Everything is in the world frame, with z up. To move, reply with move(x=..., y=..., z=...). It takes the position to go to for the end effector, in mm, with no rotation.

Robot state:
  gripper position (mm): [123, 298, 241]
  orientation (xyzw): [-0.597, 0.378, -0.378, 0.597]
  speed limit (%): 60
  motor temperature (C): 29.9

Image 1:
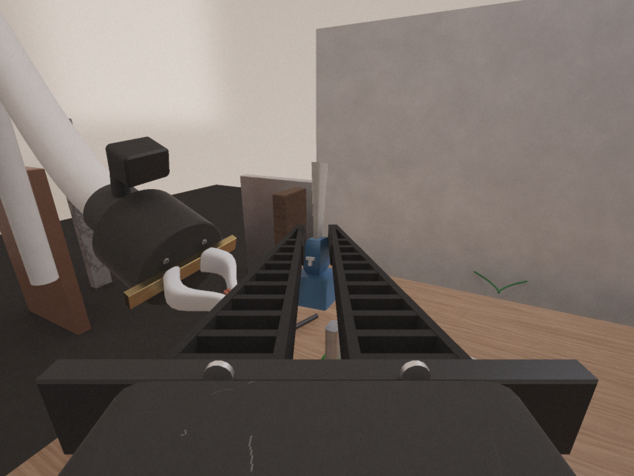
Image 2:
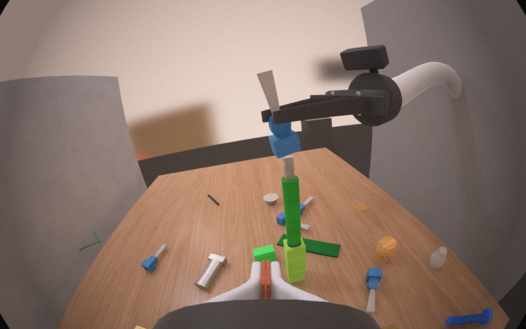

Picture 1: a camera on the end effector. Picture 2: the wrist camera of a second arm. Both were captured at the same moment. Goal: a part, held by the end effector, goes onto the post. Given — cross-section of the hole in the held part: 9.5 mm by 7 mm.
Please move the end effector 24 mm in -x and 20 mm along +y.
move(x=99, y=318, z=241)
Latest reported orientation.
[-0.597, 0.378, -0.378, 0.597]
